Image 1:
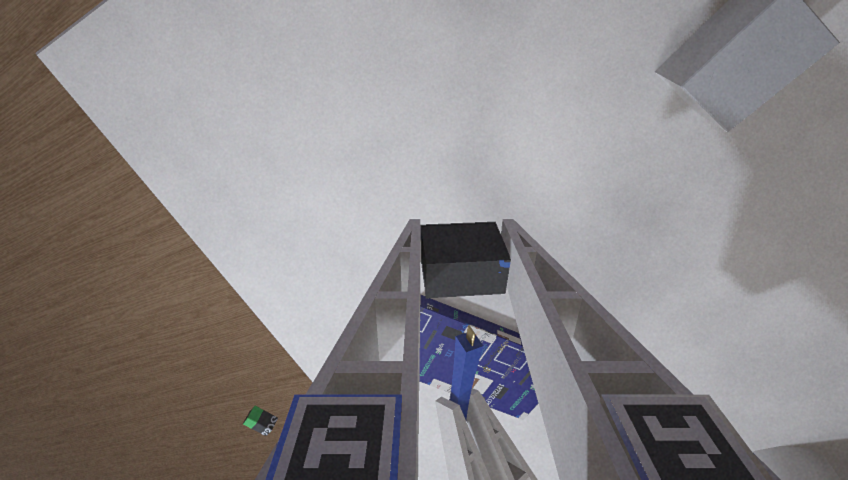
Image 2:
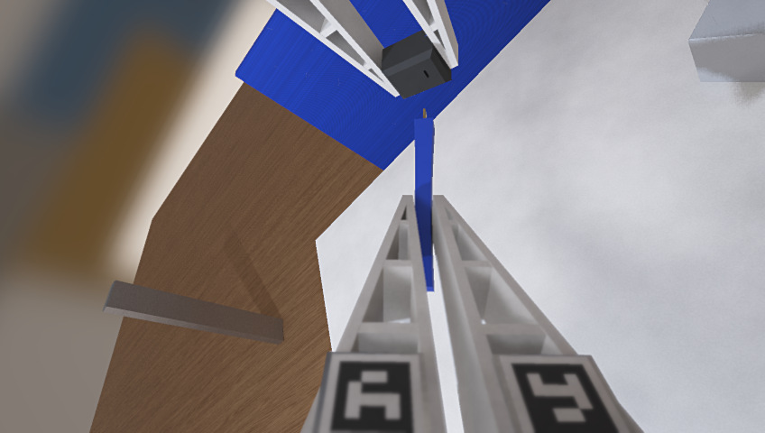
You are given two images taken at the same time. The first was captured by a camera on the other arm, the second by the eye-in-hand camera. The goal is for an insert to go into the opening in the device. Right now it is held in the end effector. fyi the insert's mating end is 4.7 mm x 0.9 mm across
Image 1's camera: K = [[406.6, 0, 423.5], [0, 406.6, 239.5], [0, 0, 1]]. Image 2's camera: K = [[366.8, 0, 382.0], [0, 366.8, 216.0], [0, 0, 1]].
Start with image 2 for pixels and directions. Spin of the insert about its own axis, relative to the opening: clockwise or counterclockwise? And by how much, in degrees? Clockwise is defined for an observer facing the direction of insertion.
20 degrees clockwise

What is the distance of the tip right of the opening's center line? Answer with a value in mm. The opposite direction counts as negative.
-0.9

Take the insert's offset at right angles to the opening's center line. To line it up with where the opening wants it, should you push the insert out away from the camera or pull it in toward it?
Push out

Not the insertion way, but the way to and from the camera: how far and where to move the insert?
1.9 mm farther from the camera

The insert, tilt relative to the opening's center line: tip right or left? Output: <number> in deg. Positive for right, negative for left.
1

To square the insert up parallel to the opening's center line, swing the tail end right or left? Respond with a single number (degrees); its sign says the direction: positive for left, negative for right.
-1

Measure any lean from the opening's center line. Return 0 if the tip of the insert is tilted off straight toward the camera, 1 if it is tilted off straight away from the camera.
0

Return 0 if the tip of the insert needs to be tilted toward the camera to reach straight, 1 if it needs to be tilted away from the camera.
1

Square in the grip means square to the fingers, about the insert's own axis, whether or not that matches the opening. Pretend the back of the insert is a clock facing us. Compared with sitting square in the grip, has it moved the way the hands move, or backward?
It has moved backward, 12°.

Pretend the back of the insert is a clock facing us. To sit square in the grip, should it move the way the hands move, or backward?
It should move the way the hands move, 12°.

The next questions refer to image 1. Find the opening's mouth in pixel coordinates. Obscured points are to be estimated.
x=475, y=280

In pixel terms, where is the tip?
x=471, y=329

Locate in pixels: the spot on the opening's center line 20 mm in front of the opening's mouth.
x=471, y=321

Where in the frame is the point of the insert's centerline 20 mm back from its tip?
x=465, y=363

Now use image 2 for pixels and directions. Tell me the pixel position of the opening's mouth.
x=426, y=74

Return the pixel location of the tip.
x=424, y=111

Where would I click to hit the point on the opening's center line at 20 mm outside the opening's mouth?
x=427, y=110

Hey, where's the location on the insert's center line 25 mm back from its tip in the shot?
x=424, y=164

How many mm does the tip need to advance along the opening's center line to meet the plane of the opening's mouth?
22.4 mm

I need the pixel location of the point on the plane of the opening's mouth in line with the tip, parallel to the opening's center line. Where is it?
x=424, y=71

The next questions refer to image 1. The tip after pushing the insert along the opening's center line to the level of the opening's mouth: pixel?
x=477, y=284
